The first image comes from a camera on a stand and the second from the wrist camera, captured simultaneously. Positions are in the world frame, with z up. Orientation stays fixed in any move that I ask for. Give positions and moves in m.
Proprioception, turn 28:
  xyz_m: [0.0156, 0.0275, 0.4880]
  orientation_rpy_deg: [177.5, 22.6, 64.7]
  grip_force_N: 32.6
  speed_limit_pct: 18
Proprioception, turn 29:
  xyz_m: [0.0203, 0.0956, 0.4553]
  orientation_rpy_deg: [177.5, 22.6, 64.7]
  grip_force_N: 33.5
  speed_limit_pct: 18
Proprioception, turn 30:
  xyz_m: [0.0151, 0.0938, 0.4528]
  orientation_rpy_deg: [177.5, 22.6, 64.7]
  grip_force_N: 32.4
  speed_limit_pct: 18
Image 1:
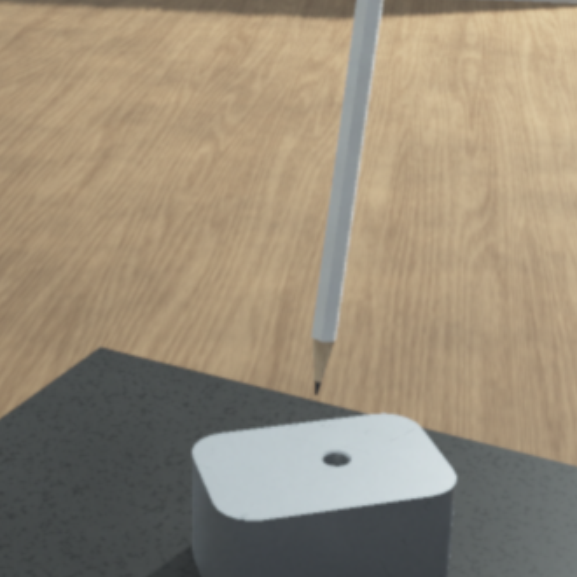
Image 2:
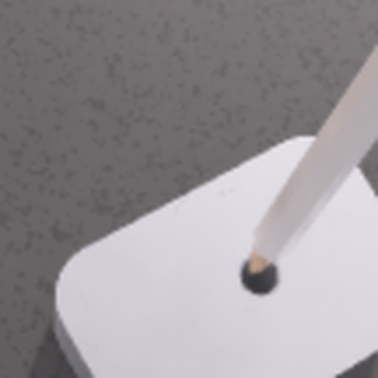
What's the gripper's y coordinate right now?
0.0938
